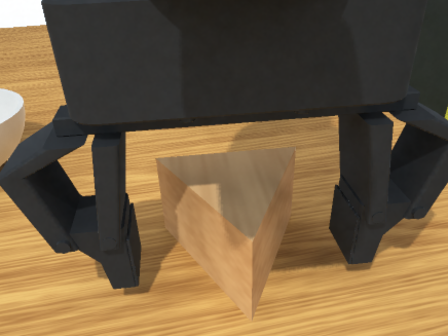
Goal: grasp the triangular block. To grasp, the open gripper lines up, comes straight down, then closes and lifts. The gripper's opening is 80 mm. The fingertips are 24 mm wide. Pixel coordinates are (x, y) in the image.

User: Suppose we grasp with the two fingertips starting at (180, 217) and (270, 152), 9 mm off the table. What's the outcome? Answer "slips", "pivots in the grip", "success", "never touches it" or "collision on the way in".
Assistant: collision on the way in
